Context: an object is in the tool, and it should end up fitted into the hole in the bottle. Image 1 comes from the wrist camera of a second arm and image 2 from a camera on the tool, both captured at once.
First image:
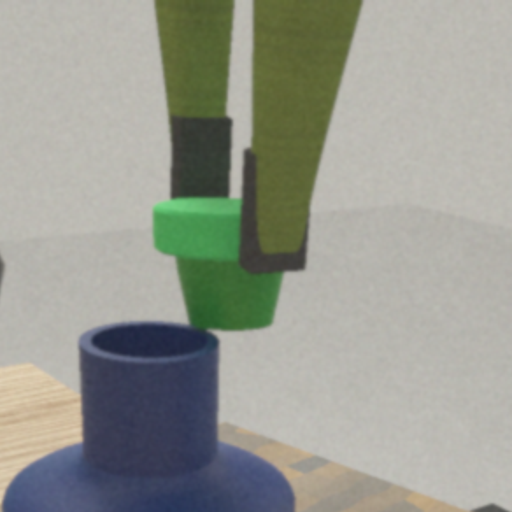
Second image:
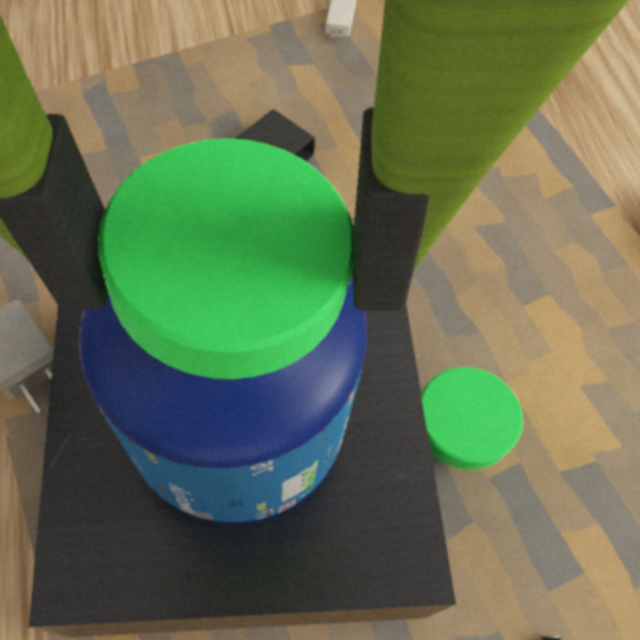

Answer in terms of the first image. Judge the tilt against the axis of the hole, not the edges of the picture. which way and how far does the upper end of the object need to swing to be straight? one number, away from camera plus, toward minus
-4°
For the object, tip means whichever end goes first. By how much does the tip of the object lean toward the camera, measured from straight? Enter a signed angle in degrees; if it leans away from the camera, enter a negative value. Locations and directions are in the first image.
4°
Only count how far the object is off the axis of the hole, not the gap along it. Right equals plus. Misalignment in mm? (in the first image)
21.4 mm
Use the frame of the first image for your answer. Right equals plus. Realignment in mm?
-21.4 mm
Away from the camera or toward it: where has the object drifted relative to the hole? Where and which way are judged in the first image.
Away from it
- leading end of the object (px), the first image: [230, 321]
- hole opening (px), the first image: [149, 340]
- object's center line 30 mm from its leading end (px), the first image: [230, 209]
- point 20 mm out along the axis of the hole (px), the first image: [148, 263]
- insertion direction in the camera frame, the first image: [-0.05, 0.91, 0.41]
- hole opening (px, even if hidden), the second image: [208, 227]
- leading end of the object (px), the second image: [227, 326]
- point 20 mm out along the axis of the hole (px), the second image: [199, 162]
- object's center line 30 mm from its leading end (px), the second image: [228, 237]
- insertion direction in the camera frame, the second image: [0.02, 0.42, 0.91]
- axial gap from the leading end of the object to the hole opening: 1.2 mm
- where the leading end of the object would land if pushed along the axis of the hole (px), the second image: [227, 329]
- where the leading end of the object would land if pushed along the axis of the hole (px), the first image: [230, 326]
